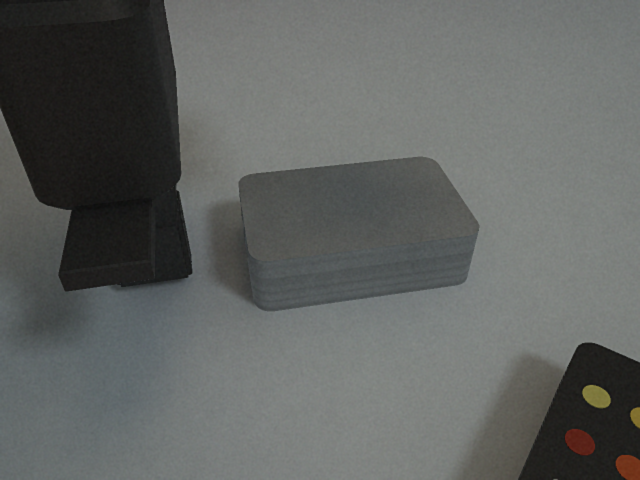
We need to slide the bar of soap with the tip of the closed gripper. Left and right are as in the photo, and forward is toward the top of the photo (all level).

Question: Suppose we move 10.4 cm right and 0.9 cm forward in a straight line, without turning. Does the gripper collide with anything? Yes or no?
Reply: Yes
